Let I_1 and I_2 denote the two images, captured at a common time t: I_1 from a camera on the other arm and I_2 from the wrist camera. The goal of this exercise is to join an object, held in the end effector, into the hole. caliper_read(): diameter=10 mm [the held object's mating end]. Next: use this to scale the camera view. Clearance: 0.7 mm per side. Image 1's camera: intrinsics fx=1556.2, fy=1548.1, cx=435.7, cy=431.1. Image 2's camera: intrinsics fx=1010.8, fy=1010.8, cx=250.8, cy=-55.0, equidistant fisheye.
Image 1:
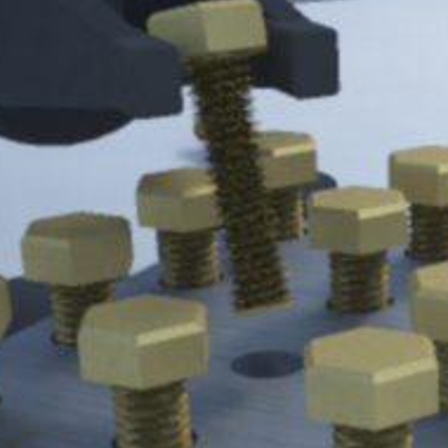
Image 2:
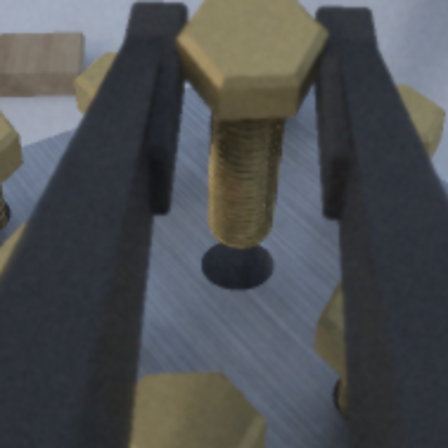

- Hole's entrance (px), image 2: [237, 264]
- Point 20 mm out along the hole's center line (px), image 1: [260, 234]
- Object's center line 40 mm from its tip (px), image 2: [252, 49]
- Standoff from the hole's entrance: 8.7 mm
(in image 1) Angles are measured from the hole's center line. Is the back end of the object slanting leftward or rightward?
It slants leftward.
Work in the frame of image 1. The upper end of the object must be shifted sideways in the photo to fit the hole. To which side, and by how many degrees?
Right, 8°
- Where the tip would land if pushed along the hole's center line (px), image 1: [267, 365]
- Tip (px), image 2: [240, 221]
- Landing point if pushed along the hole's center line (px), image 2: [239, 262]
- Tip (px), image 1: [264, 310]
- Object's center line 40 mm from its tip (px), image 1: [208, 32]
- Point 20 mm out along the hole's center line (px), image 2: [239, 165]
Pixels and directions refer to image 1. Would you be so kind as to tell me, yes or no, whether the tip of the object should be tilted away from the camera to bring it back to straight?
Yes
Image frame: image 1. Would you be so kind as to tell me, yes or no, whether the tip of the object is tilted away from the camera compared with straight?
No
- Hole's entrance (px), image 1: [268, 364]
